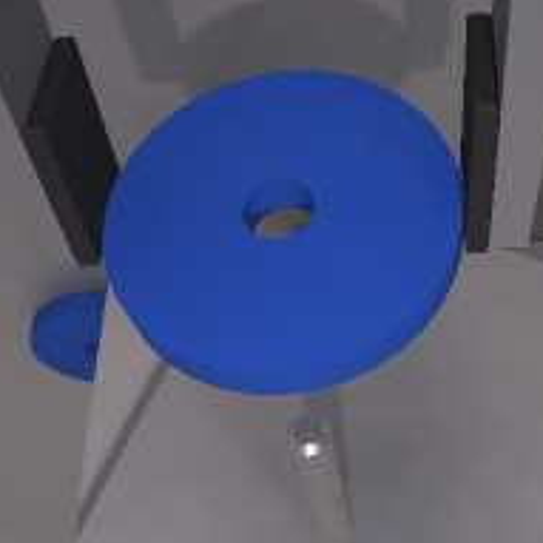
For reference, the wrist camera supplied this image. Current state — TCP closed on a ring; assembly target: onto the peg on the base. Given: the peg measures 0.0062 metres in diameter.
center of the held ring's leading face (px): (286,236)
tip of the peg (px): (307,431)
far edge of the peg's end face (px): (304,417)
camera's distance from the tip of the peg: 13.5 cm
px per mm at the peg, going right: 7.5
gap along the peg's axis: 37.4 mm
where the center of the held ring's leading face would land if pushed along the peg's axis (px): (322,403)
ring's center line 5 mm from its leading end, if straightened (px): (280,206)

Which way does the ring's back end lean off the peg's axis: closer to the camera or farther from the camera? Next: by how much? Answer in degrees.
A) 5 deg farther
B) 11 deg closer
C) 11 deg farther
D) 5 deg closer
D

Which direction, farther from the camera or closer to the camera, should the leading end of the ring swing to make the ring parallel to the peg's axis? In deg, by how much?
closer, 5 deg

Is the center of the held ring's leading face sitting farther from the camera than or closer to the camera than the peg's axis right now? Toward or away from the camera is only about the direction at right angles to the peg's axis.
farther

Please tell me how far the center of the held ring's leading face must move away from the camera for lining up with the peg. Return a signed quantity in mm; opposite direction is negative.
-3.5

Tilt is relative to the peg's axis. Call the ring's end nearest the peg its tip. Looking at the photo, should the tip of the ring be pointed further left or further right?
It should be pointed further left.

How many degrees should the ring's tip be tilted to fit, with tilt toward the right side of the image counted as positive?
-3°
